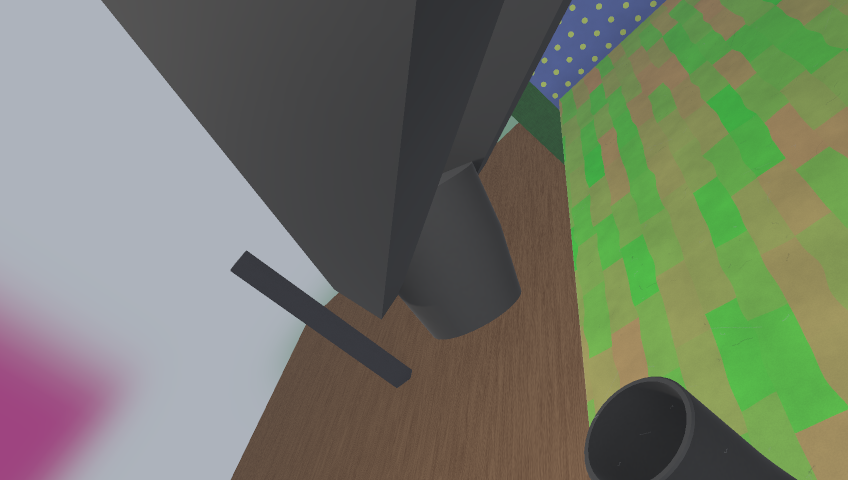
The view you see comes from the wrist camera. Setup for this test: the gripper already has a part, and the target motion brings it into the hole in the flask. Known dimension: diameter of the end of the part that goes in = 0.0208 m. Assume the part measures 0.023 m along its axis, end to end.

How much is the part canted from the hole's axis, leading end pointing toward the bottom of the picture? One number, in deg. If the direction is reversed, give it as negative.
22

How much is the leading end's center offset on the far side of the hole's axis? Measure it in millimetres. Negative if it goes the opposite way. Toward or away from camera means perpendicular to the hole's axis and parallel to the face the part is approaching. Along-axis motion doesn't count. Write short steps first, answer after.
Leading end at (476, 311), hole at (634, 432)
Gap along the axis ≈ 38.7 mm
Pushed straight in, it lands at (627, 430)
Its miss has a component of 6.6 px further from the camera
Scale that way ≈ 3.88 px/mm
Offset = 6.6 / 3.88 = 1.7 mm
Answer: 1.7

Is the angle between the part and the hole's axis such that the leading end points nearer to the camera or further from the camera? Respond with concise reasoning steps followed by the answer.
If it were straight, the part would be seen about 67° from end-on
It's seen about 73° from end-on
Its back end leans 73 - 67 = 6° further from the camera, so its leading end points nearer to the camera
Answer: nearer

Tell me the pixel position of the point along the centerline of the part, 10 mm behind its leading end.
(448, 260)

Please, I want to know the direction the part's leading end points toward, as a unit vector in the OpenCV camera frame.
[0.48, 0.86, 0.17]

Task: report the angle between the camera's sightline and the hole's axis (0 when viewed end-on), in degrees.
49

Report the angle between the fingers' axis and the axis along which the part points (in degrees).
65

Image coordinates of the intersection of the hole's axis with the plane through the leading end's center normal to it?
(481, 311)
